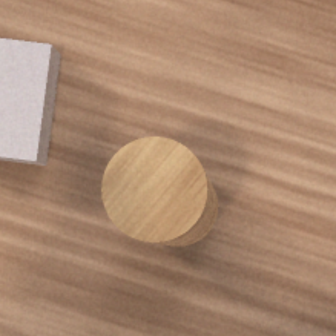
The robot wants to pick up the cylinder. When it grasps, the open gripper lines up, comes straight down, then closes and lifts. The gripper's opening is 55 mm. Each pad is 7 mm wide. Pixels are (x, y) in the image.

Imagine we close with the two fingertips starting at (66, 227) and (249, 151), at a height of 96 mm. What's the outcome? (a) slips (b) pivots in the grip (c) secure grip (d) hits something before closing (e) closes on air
c
